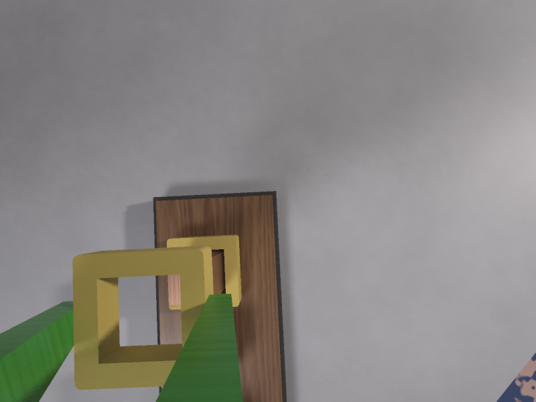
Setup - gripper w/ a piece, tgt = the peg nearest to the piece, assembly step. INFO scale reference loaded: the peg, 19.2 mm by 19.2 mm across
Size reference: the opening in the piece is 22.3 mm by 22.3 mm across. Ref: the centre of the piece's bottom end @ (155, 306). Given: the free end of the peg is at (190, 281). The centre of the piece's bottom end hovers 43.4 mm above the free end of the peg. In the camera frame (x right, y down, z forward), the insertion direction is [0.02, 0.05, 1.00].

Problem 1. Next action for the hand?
It's lined up and straight, so slide it straight on.

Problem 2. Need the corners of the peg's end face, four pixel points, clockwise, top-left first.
(167, 260), (212, 257), (213, 303), (169, 305)

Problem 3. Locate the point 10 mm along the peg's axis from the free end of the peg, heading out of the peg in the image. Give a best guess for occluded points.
(184, 286)

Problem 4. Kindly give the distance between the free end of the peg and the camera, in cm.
15.3 cm

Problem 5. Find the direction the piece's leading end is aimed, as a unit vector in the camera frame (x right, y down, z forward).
[0.02, 0.05, 1.00]

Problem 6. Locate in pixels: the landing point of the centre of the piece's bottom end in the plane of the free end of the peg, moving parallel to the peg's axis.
(190, 281)
